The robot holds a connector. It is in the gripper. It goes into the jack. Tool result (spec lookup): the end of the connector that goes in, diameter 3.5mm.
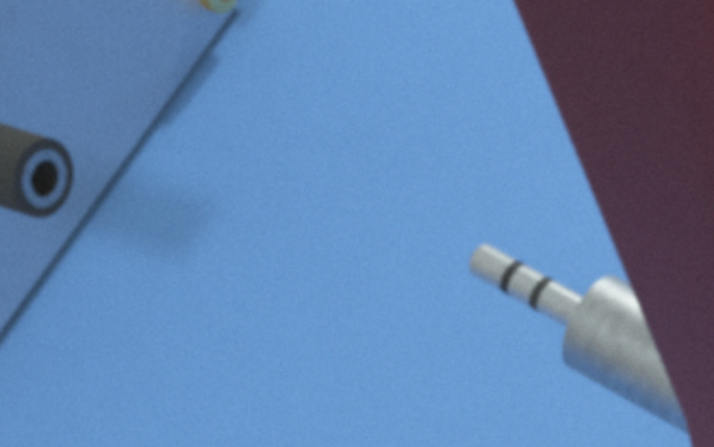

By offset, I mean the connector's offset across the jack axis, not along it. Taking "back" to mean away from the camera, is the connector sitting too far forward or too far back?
too far back
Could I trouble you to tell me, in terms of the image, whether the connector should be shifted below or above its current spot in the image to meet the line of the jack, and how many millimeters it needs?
Below, 5.2 mm
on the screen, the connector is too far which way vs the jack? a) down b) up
b
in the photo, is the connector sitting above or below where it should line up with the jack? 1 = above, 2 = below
1
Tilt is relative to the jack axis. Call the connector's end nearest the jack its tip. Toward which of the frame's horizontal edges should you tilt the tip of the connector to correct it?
Toward the bottom edge
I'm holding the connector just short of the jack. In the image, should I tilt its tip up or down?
Down
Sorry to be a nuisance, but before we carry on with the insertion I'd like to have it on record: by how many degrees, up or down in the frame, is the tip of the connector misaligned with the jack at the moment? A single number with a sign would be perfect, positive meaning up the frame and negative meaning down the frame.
+11°
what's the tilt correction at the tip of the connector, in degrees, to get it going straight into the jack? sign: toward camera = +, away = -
+5°
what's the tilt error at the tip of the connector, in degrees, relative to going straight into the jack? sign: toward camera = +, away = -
-5°
